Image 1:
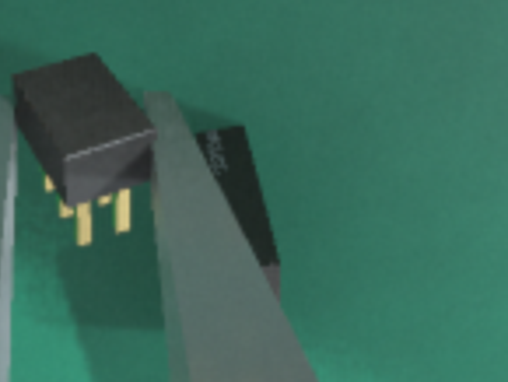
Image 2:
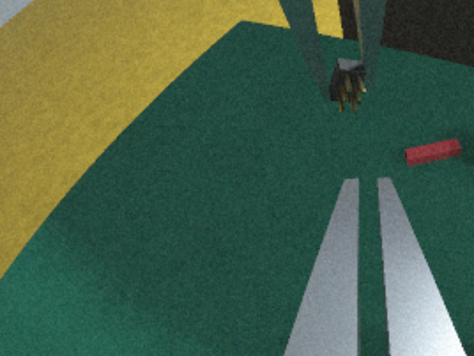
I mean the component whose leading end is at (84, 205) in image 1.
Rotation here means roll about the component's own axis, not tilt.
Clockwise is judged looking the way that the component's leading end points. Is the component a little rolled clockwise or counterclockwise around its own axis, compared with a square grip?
Counterclockwise
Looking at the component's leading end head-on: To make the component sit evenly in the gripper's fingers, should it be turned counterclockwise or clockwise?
Counterclockwise
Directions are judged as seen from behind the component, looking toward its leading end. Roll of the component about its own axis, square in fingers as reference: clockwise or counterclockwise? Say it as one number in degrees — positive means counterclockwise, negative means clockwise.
+23
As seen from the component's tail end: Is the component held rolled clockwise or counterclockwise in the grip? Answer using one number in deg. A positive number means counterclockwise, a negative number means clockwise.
+23
